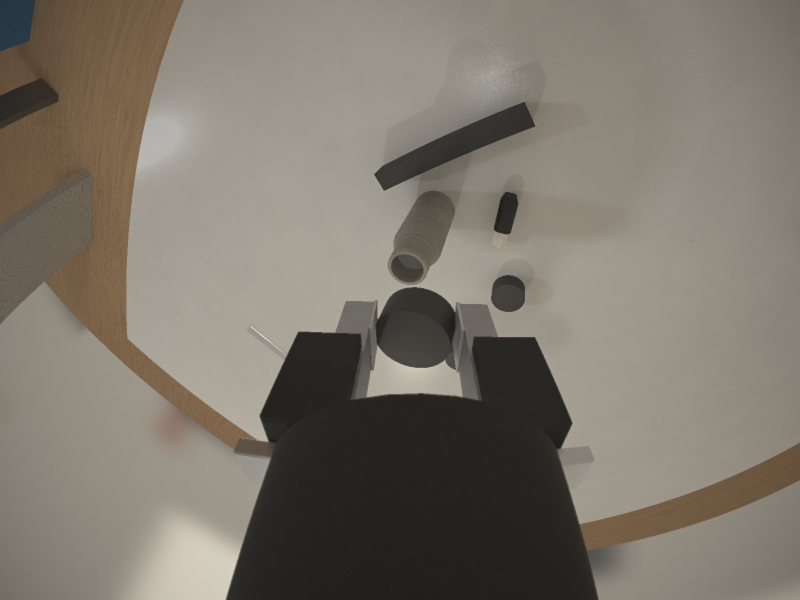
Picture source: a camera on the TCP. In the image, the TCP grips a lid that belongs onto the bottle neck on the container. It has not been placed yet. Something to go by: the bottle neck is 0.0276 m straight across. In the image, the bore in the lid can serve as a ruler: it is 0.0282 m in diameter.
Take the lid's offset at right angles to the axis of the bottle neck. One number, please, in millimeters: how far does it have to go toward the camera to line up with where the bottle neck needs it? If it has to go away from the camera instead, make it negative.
-36 mm
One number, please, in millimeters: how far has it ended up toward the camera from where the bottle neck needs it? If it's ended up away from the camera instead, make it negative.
+36 mm
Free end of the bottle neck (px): [407, 268]
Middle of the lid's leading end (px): [420, 316]
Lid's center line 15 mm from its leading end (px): [411, 340]
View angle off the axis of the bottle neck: 37.2°
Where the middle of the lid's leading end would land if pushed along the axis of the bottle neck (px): [448, 235]
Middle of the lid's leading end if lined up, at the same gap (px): [369, 350]
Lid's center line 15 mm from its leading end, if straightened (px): [411, 340]
